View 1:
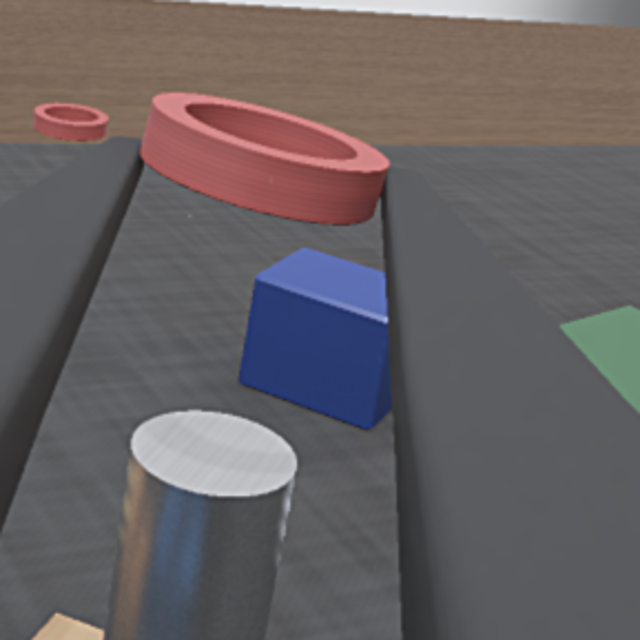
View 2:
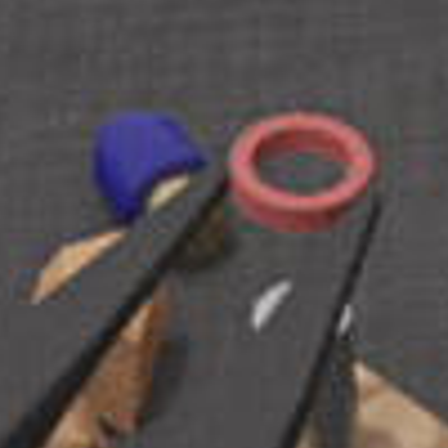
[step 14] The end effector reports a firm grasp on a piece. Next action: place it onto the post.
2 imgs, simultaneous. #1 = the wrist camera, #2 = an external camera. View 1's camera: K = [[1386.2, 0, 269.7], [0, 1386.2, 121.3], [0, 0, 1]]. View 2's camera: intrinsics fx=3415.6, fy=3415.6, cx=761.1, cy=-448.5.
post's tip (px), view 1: [214, 451]
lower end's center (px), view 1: [256, 183]
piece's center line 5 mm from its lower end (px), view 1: [269, 138]
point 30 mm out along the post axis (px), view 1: [257, 191]
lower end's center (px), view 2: [299, 185]
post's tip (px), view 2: [302, 314]
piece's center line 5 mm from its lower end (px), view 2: [301, 164]
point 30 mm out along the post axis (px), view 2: [288, 198]
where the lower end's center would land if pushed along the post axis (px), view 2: [312, 299]
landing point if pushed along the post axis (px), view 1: [215, 433]
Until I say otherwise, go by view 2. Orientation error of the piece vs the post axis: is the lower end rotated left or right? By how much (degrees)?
left, 8 degrees
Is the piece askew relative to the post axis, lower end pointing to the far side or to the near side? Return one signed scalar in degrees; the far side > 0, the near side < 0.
-1
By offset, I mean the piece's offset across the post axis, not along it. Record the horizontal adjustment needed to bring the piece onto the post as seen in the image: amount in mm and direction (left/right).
2.2 mm left
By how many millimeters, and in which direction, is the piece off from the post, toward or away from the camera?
3.5 mm away from the camera
